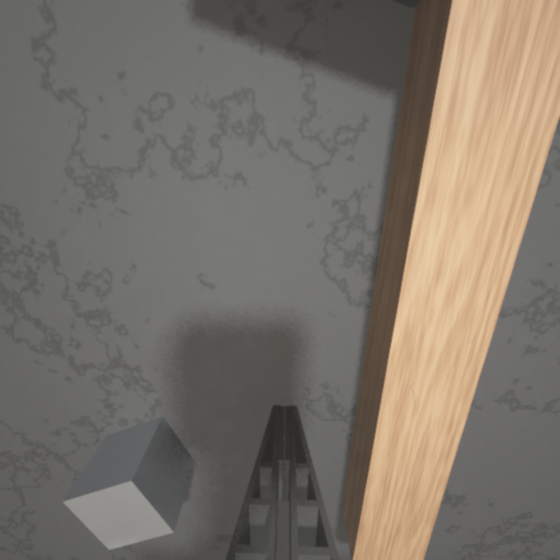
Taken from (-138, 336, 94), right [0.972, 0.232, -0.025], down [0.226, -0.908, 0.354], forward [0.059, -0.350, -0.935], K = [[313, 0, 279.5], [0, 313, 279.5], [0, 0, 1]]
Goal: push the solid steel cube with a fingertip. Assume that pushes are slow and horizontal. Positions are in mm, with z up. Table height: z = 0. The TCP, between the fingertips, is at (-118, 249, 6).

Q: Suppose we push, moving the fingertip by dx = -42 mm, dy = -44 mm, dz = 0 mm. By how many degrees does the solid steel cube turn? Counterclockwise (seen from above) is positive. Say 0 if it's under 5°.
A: -42

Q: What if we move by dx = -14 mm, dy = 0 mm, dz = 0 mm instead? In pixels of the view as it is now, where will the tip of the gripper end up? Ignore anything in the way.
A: (245, 415)

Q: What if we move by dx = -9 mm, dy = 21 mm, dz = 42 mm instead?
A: (265, 497)
